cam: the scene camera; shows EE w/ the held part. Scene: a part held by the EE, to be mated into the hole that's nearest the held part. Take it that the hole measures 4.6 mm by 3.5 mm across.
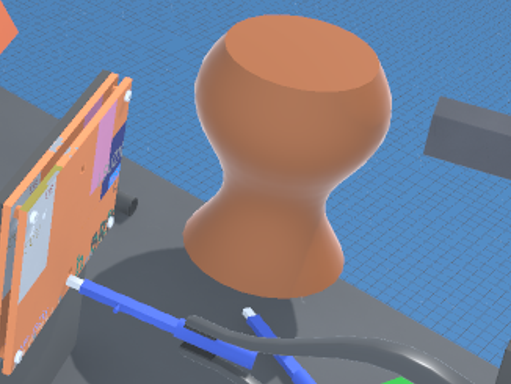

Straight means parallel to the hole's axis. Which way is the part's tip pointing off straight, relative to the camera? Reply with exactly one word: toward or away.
toward
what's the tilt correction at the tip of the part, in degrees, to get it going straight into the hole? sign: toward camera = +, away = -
-4°
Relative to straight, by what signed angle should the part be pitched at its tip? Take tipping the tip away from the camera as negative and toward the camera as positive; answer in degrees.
-4°
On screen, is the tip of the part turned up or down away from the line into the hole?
up
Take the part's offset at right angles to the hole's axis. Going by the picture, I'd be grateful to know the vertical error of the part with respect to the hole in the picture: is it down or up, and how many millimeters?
Down, 3 mm
